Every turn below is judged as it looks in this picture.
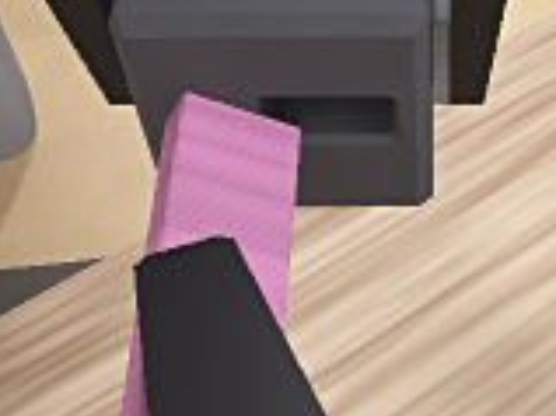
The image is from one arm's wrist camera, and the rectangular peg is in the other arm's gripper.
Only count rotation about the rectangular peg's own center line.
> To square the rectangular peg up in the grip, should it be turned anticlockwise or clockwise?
Anticlockwise
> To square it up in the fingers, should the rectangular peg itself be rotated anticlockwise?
Yes
